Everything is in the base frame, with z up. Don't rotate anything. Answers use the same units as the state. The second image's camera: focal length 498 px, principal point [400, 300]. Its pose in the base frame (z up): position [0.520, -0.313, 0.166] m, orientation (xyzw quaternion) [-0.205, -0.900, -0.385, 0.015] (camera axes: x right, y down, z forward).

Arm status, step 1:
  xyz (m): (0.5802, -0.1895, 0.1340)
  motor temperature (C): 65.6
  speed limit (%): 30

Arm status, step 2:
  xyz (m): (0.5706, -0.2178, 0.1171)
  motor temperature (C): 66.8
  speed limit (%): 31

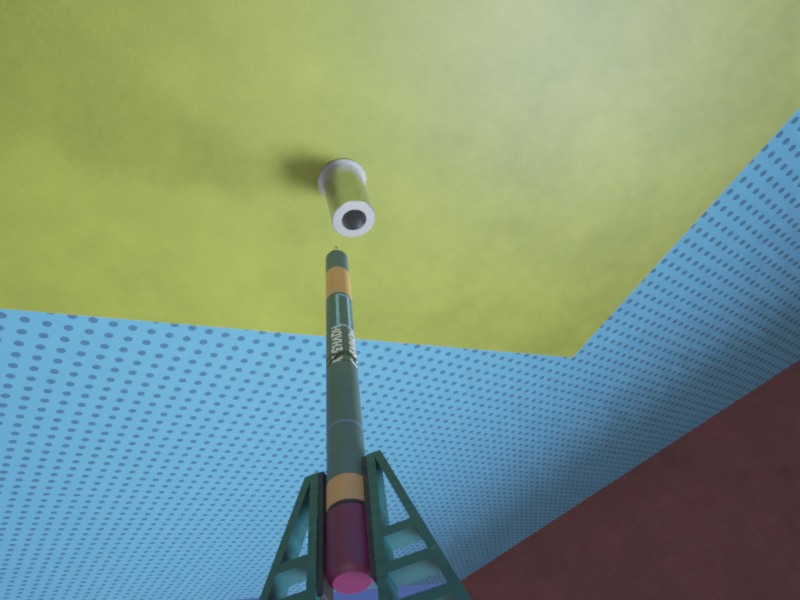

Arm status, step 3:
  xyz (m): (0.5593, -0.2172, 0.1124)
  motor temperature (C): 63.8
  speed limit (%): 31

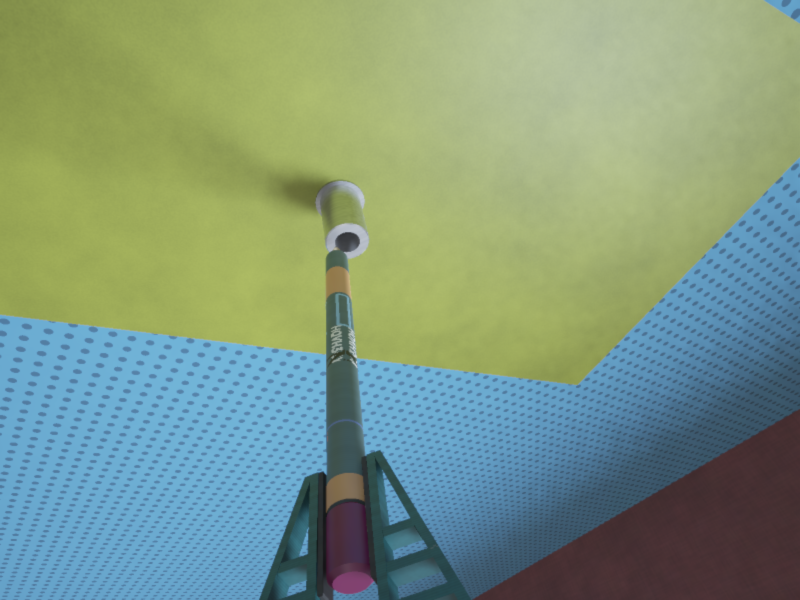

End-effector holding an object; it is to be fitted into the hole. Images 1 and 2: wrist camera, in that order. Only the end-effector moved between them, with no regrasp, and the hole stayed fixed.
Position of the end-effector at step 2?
(0.5706, -0.2178, 0.1171)
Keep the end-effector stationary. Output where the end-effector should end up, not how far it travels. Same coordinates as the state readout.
(0.5593, -0.2172, 0.1124)
